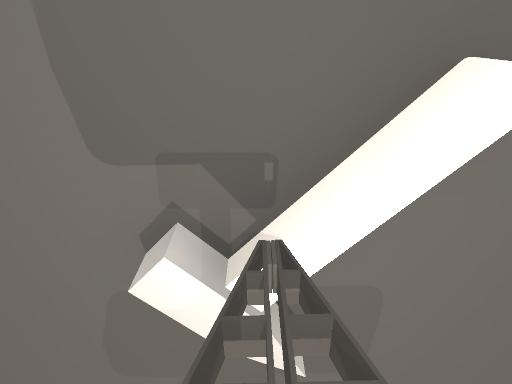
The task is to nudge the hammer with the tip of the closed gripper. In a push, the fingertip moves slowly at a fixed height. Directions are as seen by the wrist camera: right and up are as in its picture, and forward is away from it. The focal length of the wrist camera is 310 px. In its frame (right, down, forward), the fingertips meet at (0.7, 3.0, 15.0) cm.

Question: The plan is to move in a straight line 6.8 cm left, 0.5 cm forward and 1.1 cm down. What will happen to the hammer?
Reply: It slides, and turns counterclockwise by about 25° (seen from above).
